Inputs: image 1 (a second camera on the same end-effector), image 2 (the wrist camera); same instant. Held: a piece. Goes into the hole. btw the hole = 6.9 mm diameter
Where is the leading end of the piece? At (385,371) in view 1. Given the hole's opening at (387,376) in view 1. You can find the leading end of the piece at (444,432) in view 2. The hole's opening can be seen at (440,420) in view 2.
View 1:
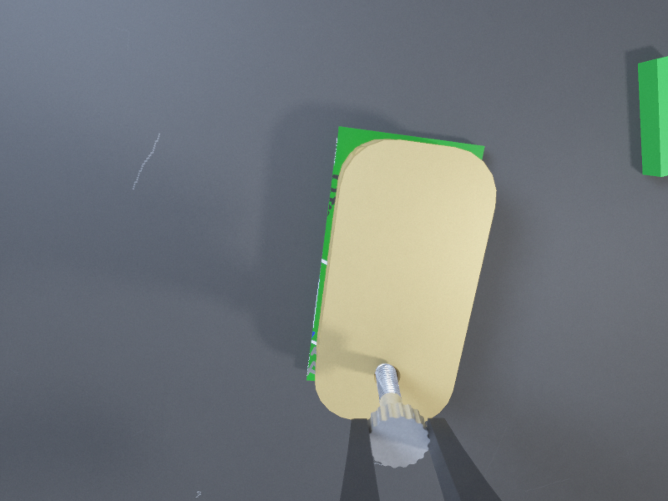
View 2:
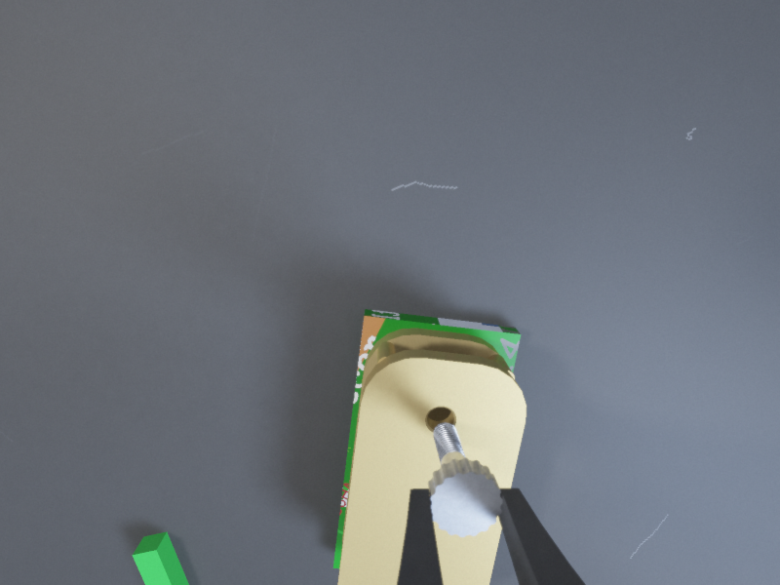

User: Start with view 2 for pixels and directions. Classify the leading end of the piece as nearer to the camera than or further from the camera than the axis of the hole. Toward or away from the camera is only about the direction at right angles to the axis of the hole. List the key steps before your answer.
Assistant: View 2: leading end at (444,432), hole at (440,420)
View 1: leading end at (385,371), hole at (387,376)
Let g be the gap along the axis, d the offset away from view 2's camera, and s the offset to the right in view 2
s ≈ 0.2 mm
In view 2 it looks 3.2 mm out along the axis: 0.5 g + 0.87 d = 3.2
In view 1 it looks -1.4 mm out along the axis: 0.53 g - 0.85 d - 0.02 s = -1.4
Solving: g = 1.7 mm, d = 2.7 mm
Final answer: further
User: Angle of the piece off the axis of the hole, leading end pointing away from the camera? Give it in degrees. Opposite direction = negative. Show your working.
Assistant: If it were straight, the piece would be seen about 31° from end-on
It's seen about 30° from end-on
Its back end leans 31 - 30 = 1° nearer to the camera, so its leading end points further from the camera
Final answer: 1
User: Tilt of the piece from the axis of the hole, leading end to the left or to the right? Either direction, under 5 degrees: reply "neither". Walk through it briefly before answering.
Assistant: Leading end at (444,432)
20 mm back along its center line: (458,479)
If it were straight, that would be at (456,482)
The difference has a component of 3.4 px to the right
At about 4.75 px/mm, that's 3.4 / 4.75 = 0.7 mm
Its back end leans asin(0.7 / 20) = 2° that way, so its leading end points to the left
Final answer: neither
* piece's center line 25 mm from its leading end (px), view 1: (396,431)
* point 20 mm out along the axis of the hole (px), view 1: (397,419)
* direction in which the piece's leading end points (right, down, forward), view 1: [0.01, -0.30, 0.95]
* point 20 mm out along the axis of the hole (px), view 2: (451,467)
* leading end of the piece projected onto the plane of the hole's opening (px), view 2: (443,429)
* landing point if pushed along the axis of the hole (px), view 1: (384,368)
